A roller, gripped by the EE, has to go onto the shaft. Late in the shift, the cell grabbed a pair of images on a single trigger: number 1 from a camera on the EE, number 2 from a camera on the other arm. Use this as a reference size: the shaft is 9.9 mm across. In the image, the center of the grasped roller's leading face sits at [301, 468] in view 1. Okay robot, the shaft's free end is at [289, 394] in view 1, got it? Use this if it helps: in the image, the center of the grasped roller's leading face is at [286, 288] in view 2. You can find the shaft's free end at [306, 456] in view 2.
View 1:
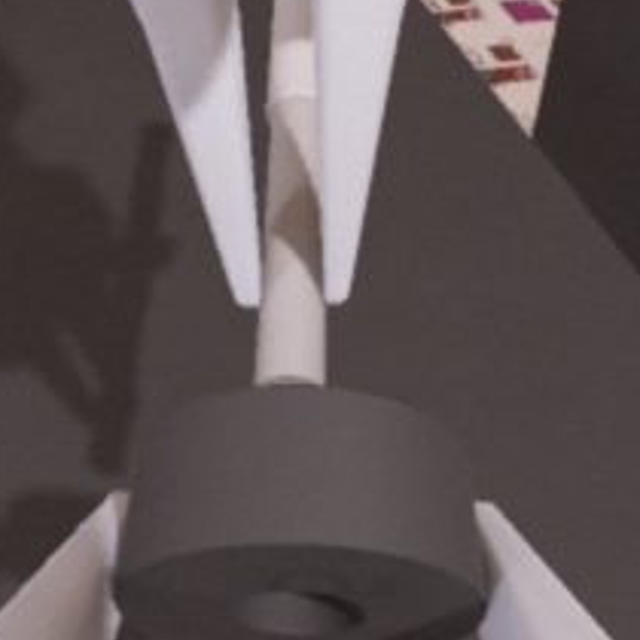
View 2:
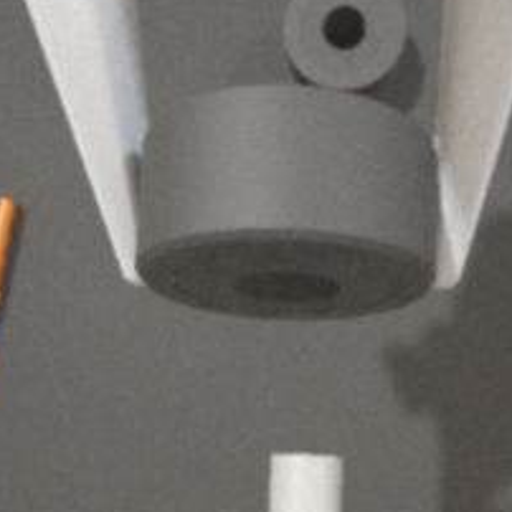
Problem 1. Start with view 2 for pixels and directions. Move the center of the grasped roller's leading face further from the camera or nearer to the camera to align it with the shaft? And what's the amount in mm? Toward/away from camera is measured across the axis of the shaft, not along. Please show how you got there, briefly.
View 2: leading end at [286, 288], shaft at [306, 456]
View 1: leading end at [301, 468], shaft at [289, 394]
Let g be the gap along the axis, d the offset away from view 2's camera, and s the offset to the right in view 2
s ≈ -3.3 mm
In view 2 it looks 20.0 mm out along the axis: 1.0 g - 0.03 d = 20.0
In view 1 it looks 7.8 mm out along the axis: 0.85 g + 0.52 d + 0.05 s = 7.8
Solving: g = 19.5 mm, d = -16.6 mm
Answer: 16.6 mm further

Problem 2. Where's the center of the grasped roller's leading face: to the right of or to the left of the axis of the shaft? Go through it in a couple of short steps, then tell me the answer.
Leading end at [286, 288], shaft at [306, 456]
Gap along the axis ≈ 19.5 mm
Pushed straight on, it lands at [281, 451]
Its miss has a component of 25.5 px to the left
Scale that way ≈ 7.84 px/mm
Offset = 25.5 / 7.84 = 3.3 mm
Answer: Left

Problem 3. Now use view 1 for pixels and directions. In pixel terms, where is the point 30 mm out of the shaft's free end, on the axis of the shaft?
[281, 617]

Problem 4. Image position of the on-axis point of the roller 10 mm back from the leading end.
[299, 559]

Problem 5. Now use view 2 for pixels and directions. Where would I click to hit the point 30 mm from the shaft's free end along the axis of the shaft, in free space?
[311, 250]

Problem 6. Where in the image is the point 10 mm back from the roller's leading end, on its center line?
[288, 208]

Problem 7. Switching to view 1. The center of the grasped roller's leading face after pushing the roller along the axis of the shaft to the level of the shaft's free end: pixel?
[305, 322]
